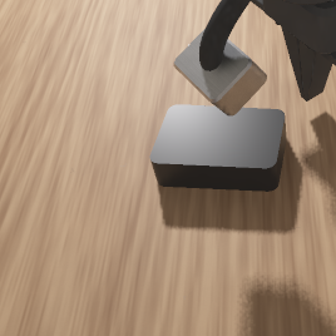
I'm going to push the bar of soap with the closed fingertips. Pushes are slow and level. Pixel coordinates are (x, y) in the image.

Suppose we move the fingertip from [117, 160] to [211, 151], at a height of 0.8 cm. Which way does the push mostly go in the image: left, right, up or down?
right

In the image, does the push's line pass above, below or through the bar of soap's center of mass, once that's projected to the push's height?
Through it

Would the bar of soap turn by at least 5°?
No
